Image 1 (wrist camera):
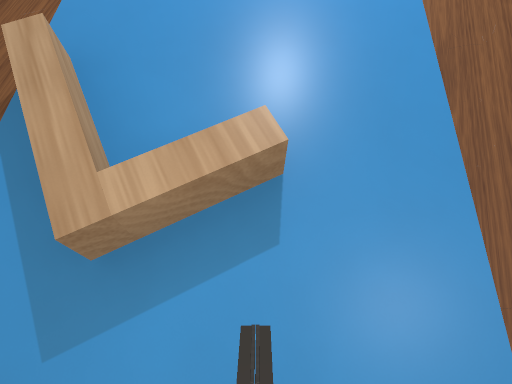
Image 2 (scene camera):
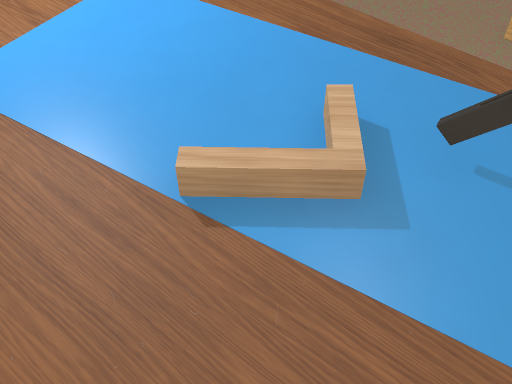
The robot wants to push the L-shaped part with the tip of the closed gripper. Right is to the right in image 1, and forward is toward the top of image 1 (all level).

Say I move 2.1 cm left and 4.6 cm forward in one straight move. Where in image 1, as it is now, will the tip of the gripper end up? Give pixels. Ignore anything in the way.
(204, 222)

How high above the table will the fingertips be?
2.3 cm

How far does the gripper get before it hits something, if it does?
All the way

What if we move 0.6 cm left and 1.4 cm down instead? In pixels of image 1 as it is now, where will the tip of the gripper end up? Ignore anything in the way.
(240, 348)

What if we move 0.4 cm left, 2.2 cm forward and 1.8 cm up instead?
(243, 271)
